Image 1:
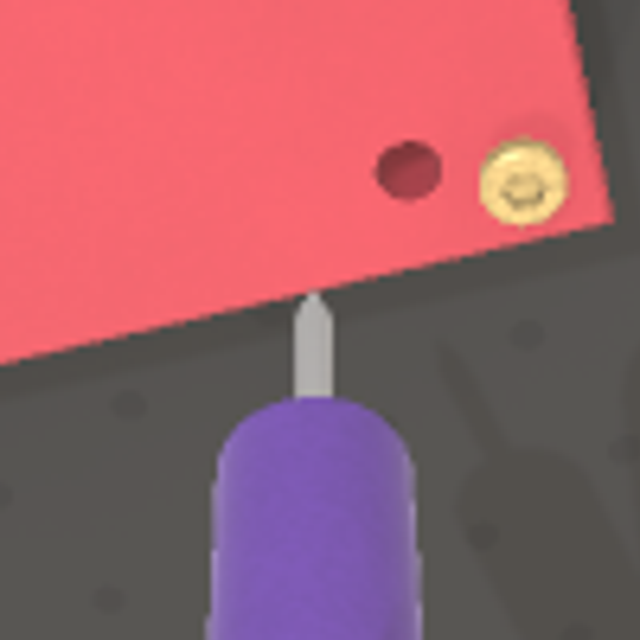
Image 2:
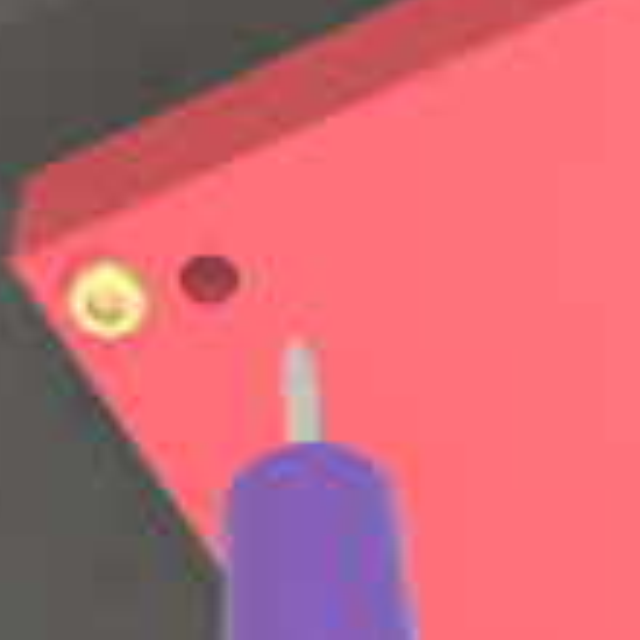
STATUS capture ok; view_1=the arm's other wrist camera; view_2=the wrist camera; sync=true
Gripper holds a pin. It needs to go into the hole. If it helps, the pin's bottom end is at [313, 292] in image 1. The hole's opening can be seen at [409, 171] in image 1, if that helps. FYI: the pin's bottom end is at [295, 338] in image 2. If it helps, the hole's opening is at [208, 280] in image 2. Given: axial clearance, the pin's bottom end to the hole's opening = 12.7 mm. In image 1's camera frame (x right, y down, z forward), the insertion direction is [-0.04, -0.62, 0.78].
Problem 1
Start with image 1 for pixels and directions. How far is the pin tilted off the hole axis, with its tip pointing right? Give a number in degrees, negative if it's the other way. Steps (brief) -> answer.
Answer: Tip at [313, 292]
30 mm back along its center line: [315, 585]
If it were straight, that would be at [330, 591]
The difference has a component of 14.4 px left
At about 18.45 px/mm, that's 14.4 / 18.45 = 0.8 mm
Its back end leans asin(0.8 / 30) = 2° that way, so its tip points right
Answer: 2

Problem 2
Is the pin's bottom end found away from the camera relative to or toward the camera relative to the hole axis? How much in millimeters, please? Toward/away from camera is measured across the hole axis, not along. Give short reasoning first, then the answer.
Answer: Image 1: tip at [313, 292], hole at [409, 171]
Image 2: tip at [295, 338], hole at [208, 280]
Let g be the gap along the axis, d the offset away from image 1's camera, and s the offset to the right in image 1
s ≈ -7.0 mm
In image 1 it looks 6.8 mm out along the axis: 0.5 g + 0.87 d + 0.04 s = 6.8
In image 2 it looks 3.8 mm out along the axis: 0.52 g - 0.8 d + 0.31 s = 3.8
Solving: g = 12.7 mm, d = 0.8 mm
Answer: away, 0.8 mm

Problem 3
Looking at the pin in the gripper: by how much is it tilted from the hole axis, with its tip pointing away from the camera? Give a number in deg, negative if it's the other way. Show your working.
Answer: Tip at [313, 292]
30 mm back along its center line: [315, 585]
If it were straight, that would be at [330, 591]
The difference has a component of 7.3 px toward the camera
At about 14.22 px/mm, that's 7.3 / 14.22 = 0.5 mm
Its back end leans asin(0.5 / 30) = 1° that way, so its tip points away from the camera
Answer: 1

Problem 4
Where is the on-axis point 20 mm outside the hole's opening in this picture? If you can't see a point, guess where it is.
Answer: [429, 334]

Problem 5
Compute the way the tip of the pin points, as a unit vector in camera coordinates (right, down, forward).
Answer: [-0.01, -0.61, 0.79]

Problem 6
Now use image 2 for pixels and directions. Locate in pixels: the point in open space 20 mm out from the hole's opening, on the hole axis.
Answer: [203, 432]

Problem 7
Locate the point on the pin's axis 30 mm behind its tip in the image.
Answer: [317, 614]

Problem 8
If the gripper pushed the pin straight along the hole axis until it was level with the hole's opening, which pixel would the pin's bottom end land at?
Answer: [293, 246]

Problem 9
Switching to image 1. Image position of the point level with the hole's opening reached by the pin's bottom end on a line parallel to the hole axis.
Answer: [307, 191]
